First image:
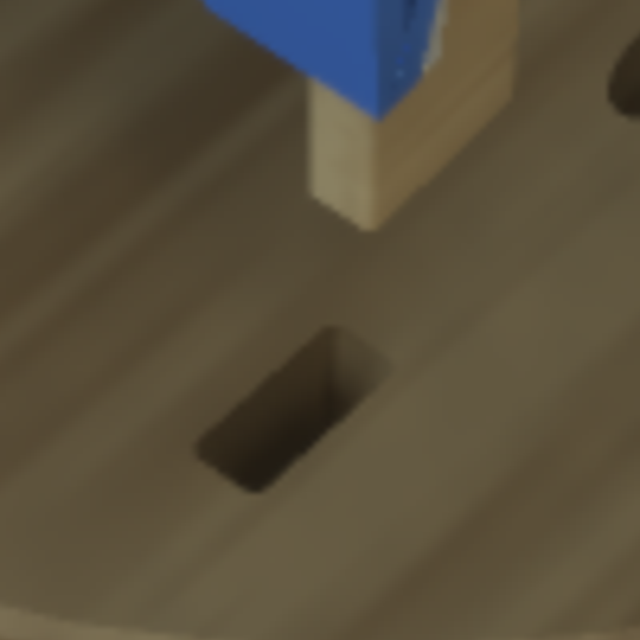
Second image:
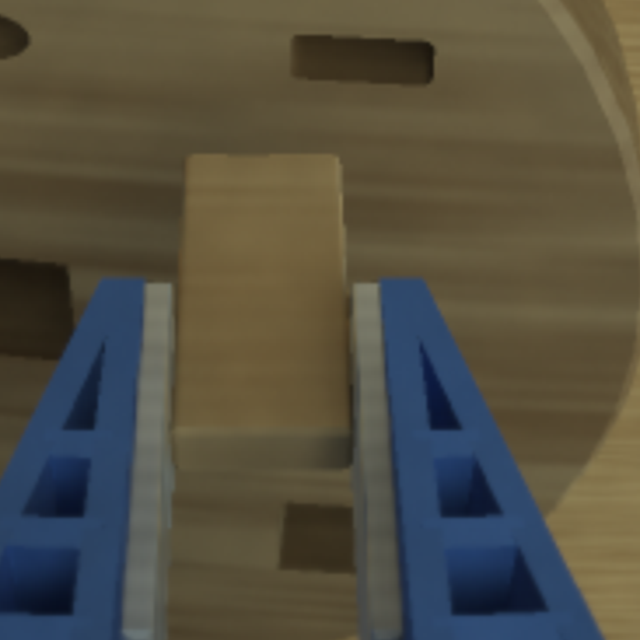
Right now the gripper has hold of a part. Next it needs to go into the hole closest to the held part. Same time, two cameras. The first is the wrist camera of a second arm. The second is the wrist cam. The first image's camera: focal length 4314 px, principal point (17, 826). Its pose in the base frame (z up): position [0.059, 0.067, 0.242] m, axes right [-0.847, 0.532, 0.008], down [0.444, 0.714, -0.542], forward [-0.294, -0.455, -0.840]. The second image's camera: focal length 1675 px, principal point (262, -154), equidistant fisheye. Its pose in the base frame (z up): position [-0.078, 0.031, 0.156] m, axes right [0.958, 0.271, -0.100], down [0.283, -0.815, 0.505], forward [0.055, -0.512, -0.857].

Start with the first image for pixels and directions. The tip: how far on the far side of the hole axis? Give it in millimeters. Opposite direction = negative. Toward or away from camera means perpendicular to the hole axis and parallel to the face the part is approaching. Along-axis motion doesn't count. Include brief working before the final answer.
The first image: tip at (412, 144), hole at (295, 407)
The second image: tip at (261, 173), hole at (361, 60)
Let g be the gap along the axis, d the offset away from the first image's camera, and s the offset to the right in the first image
s ≈ 5.6 mm
In the first image it looks 17.0 mm out along the axis: 0.62 g + 0.78 d - 0.01 s = 17.0
In the second image it looks -8.4 mm across the axis (right is positive): -0.8 d - 0.6 s = -8.4
Solving: g = 19.6 mm, d = 6.3 mm
Answer: +6.3

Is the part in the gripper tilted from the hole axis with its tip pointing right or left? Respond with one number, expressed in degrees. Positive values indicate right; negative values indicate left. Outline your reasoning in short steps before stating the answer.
Tip at (412, 144)
10 mm back along its center line: (414, 42)
If it were straight, that would be at (426, 33)
The difference has a component of 10.4 px left
At about 16.51 px/mm, that's 10.4 / 16.51 = 0.6 mm
Its rear end leans asin(0.6 / 10) = 3° that way, so its tip points right
Answer: +3

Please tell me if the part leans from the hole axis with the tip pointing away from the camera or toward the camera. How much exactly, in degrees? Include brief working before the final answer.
If it were straight, the part would be seen about 42° from end-on
It's seen about 38° from end-on
Its rear end leans 42 - 38 = 4° toward the camera, so its tip points away from the camera
Answer: away, 4°
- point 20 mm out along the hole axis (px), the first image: (315, 206)
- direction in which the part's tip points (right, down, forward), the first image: [0.06, 0.48, 0.87]
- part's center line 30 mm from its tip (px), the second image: (262, 419)
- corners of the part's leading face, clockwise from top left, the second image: (188, 155), (335, 154), (333, 190), (190, 190)
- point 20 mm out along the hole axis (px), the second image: (350, 190)
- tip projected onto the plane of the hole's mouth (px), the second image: (280, 48)
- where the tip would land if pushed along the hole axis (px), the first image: (387, 342)
